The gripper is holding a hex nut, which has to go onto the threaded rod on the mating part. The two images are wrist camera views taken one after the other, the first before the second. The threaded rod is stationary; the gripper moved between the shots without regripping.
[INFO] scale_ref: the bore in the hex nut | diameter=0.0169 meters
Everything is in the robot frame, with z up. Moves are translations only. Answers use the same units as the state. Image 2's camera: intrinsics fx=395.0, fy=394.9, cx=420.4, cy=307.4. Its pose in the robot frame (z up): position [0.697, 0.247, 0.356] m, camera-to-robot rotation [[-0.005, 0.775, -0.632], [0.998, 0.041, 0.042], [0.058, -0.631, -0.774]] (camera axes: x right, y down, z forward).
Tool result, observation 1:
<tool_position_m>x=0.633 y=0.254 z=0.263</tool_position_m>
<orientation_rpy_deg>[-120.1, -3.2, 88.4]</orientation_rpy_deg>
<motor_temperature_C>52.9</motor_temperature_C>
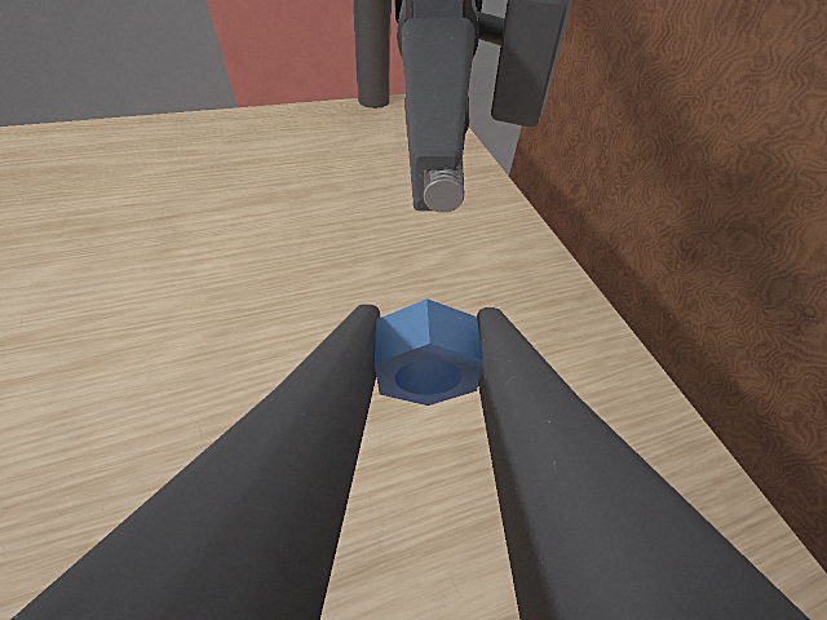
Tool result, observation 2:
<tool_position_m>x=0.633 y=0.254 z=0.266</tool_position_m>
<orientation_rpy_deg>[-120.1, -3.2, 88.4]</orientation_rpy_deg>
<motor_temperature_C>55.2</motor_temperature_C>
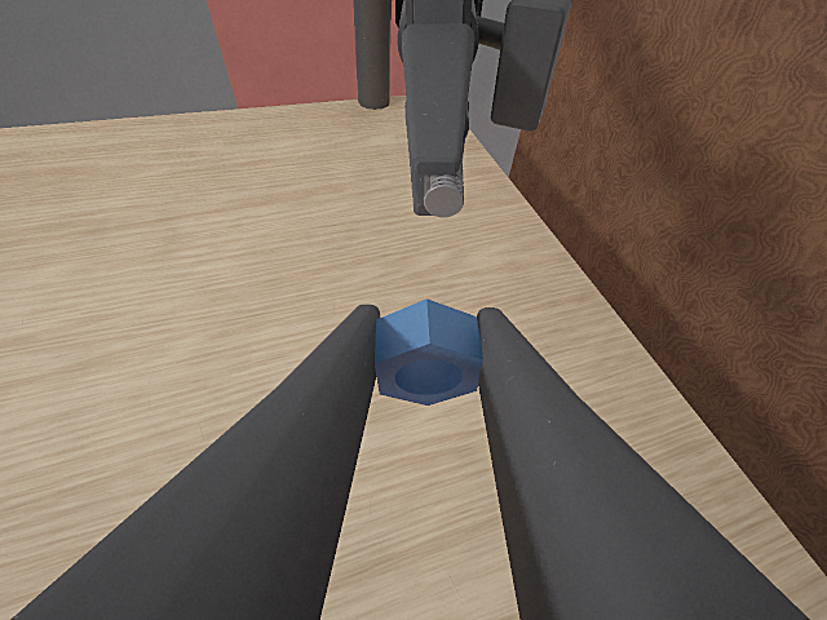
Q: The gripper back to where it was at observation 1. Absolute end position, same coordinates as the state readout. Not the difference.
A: x=0.633 y=0.254 z=0.263
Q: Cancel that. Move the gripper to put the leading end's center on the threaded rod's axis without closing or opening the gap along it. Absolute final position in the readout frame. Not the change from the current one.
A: x=0.633 y=0.260 z=0.260
